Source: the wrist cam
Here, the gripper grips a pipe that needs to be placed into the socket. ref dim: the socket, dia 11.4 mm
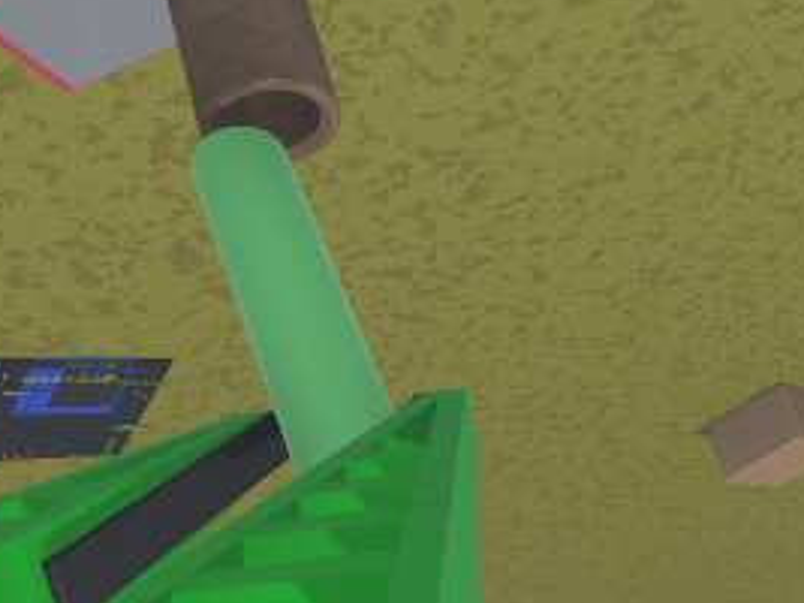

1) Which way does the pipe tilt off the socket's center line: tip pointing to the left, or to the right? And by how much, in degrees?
4 degrees left
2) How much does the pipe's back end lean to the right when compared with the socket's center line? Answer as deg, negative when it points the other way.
4
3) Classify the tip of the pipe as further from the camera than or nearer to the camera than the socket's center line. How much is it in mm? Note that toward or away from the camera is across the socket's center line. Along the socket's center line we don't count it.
4 mm further
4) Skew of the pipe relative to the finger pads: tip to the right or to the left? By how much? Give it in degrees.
23 degrees left
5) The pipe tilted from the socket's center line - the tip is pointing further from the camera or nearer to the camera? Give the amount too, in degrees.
15 degrees further
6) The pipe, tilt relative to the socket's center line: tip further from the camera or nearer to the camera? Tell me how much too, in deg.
15 degrees further
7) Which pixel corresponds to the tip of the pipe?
[240, 163]
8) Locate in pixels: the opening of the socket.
[272, 126]
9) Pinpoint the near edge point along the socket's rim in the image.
[265, 95]
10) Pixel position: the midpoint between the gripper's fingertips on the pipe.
[354, 425]
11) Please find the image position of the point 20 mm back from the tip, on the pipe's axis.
[282, 274]
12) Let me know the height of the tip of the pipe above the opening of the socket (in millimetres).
2
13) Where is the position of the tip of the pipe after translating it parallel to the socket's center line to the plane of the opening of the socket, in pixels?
[237, 152]
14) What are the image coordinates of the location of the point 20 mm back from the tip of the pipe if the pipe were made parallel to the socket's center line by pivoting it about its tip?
[276, 305]
